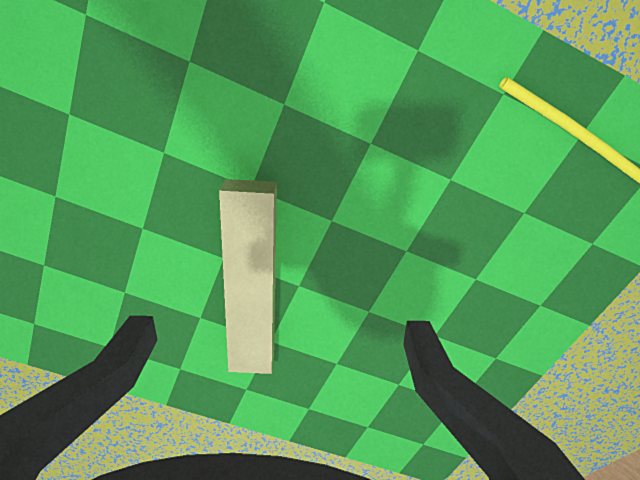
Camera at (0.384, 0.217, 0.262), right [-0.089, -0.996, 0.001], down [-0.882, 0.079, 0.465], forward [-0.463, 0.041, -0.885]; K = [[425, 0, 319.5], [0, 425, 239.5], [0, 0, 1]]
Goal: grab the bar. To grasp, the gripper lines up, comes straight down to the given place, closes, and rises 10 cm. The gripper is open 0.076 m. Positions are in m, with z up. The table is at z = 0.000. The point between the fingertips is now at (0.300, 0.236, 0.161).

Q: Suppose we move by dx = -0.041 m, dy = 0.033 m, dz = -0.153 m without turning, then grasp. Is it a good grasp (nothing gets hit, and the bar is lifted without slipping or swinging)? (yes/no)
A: yes
